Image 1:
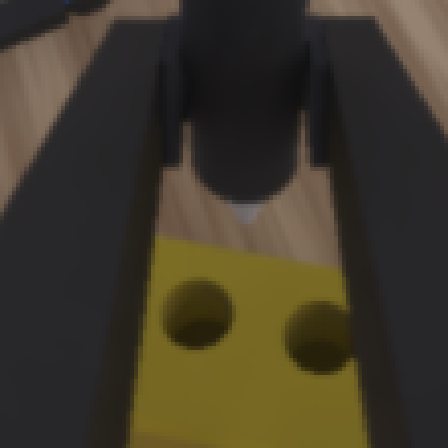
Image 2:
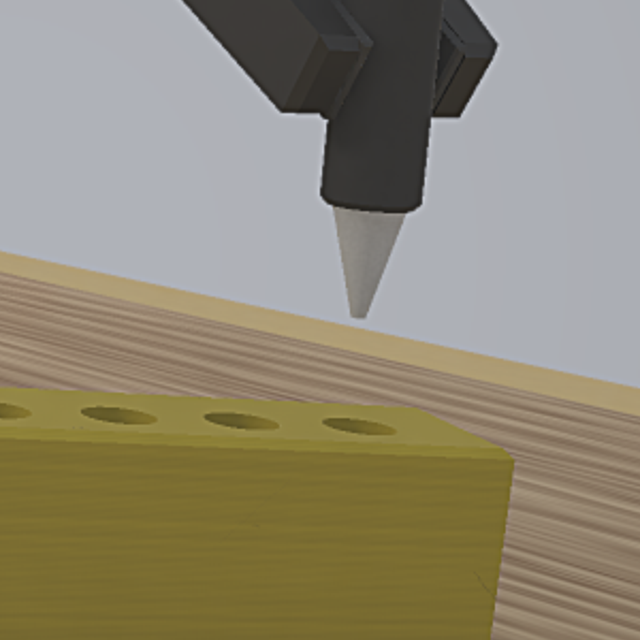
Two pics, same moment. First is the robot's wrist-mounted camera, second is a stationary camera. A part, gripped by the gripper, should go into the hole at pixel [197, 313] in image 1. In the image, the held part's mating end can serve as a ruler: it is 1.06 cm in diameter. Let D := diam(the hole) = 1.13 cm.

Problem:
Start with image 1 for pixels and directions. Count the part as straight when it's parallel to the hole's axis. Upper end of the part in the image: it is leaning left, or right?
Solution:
right
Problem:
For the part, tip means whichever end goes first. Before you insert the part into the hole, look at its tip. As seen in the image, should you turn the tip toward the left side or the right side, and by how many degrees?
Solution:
The right side, 3 degrees
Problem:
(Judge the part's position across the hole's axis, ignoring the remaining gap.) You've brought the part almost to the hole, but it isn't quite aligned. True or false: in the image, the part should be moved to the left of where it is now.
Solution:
True
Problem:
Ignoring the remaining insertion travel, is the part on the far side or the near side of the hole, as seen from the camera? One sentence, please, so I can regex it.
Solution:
It is on the far side.
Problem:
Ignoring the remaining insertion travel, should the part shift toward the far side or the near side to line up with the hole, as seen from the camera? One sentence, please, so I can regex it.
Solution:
It should shift toward the near side.
